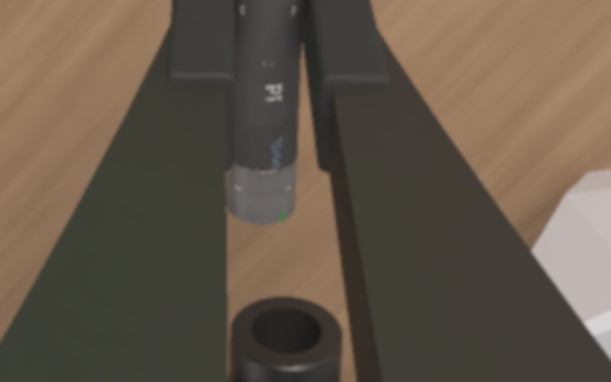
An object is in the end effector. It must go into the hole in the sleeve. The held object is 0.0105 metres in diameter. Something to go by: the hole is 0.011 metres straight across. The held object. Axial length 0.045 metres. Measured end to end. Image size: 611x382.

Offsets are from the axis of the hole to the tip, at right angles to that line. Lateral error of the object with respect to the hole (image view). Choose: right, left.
Left
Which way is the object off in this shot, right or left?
It's off to the left.
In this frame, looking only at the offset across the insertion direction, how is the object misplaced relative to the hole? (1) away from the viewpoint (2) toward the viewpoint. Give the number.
1
